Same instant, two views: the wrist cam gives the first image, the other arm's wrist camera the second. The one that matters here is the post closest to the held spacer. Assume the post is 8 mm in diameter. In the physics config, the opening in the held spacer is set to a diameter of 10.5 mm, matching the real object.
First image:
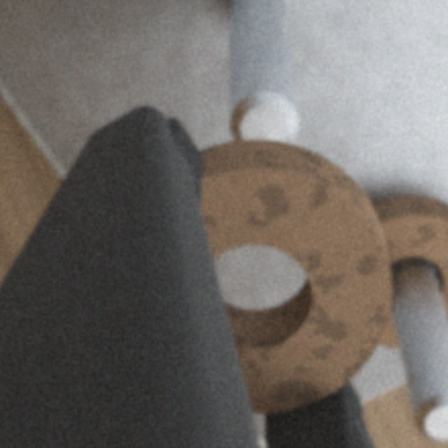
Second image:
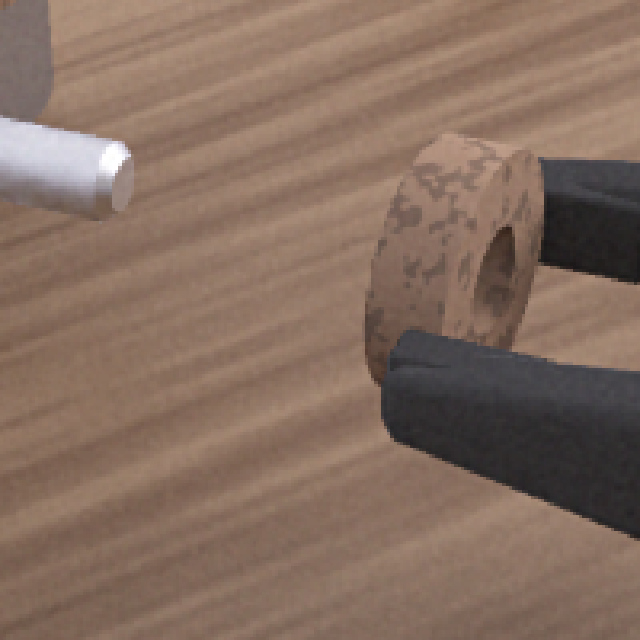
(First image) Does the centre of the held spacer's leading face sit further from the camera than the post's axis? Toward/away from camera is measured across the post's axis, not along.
Yes
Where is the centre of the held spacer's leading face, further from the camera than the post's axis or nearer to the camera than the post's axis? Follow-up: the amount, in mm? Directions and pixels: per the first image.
1 mm further
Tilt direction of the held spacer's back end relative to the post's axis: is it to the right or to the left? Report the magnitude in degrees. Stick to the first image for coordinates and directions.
1.5° left
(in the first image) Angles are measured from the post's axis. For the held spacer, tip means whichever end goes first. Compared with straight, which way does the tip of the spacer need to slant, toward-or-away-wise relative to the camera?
Toward the camera
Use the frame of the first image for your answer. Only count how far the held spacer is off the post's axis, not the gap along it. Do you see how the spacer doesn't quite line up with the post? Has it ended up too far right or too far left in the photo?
It's ended up too far left.
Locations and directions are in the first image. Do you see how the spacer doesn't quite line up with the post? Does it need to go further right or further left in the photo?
It needs to go further right.
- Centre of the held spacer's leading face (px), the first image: x=255, y=261
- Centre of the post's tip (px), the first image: x=264, y=128
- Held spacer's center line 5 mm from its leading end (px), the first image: x=254, y=284
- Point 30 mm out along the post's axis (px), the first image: x=270, y=250
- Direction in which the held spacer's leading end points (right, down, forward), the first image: [0.03, -0.48, 0.87]
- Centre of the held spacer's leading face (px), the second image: x=417, y=262
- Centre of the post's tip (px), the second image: x=123, y=184
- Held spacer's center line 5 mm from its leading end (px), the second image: x=467, y=274
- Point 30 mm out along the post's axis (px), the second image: x=413, y=246
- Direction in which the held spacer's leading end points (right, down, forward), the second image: [-0.87, -0.27, 0.42]
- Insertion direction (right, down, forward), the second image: [-0.90, -0.24, 0.38]
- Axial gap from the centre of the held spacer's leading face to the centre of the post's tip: 30 mm
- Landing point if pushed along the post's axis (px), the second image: x=124, y=199
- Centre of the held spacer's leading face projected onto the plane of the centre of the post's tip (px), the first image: x=251, y=135
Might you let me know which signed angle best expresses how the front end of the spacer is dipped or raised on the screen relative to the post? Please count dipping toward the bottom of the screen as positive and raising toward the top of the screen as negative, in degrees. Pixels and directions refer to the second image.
-1.9°
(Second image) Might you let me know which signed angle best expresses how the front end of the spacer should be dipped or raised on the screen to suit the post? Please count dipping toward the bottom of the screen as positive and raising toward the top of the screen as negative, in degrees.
+1.9°
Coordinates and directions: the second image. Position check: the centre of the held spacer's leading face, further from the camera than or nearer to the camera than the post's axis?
Further
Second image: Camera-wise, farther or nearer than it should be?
Farther
